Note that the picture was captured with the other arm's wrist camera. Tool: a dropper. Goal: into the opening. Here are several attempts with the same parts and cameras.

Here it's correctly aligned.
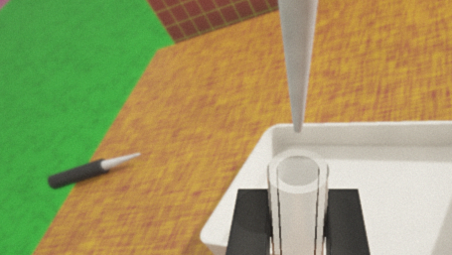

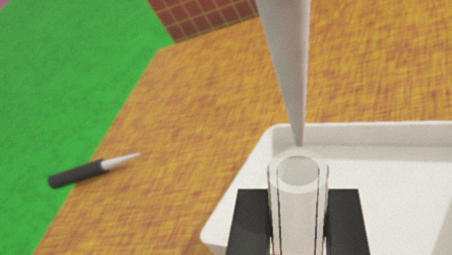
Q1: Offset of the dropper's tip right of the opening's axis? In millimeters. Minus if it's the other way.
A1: 0.4
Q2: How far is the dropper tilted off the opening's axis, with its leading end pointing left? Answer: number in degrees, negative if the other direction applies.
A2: -4

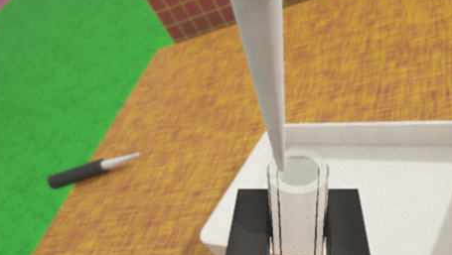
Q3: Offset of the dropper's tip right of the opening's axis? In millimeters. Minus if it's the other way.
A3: -3.5
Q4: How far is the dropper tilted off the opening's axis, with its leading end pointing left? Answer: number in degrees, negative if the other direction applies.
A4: -5

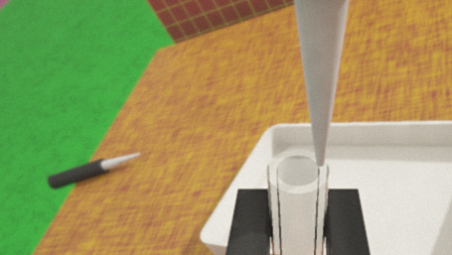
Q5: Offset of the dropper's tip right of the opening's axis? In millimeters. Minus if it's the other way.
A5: 4.7
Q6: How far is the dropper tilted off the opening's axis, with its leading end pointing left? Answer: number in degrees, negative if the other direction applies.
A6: -2

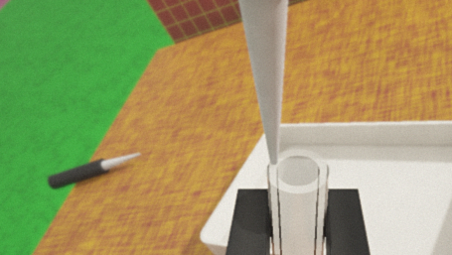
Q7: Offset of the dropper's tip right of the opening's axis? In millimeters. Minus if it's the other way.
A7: -5.2
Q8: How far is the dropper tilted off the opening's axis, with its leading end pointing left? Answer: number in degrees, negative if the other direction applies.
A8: -1

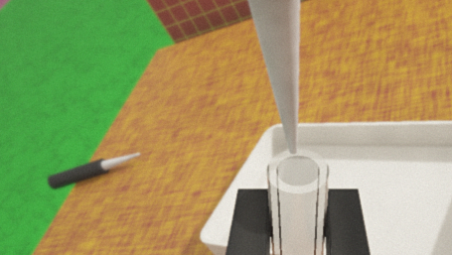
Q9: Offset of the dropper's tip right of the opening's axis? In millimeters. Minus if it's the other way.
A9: -1.0
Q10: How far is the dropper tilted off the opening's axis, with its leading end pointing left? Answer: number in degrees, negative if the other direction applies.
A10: -4

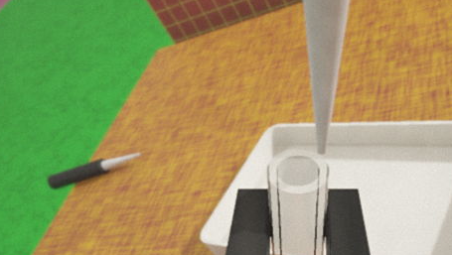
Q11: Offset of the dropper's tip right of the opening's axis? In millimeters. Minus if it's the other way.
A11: 4.9
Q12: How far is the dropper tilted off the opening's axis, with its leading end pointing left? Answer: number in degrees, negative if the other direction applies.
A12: -1

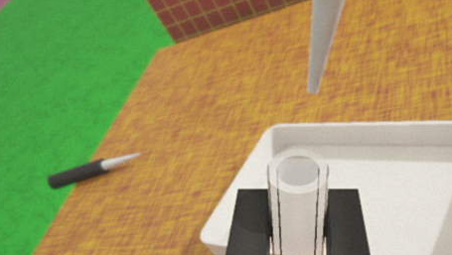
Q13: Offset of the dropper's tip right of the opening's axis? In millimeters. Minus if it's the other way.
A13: 2.5
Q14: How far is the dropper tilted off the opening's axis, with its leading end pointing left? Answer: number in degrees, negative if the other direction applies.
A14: 7
